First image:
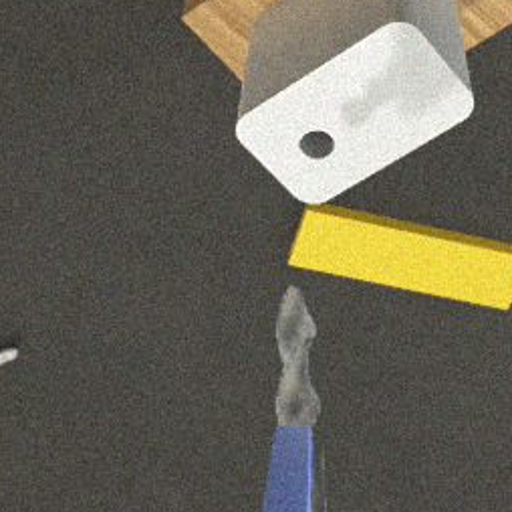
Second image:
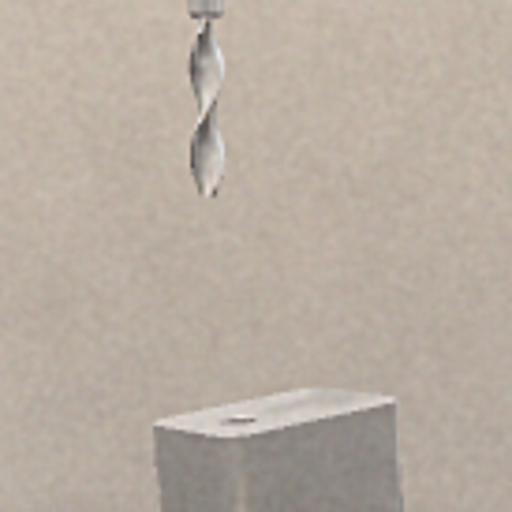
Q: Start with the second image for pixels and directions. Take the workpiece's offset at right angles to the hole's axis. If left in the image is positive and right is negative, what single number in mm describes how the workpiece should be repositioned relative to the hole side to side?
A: -3 mm
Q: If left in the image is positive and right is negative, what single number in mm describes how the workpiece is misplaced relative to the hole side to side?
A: +3 mm
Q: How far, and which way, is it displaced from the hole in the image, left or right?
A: 3 mm left
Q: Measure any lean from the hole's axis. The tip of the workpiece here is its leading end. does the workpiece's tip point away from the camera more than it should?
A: no
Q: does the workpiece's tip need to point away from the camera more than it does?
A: yes
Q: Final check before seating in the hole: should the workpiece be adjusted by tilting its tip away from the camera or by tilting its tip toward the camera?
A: It should be adjusted by tilting its tip 6.2° away from the camera.
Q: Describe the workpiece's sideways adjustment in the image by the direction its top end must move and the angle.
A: Left, 3.2°
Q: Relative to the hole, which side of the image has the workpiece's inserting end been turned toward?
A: Left
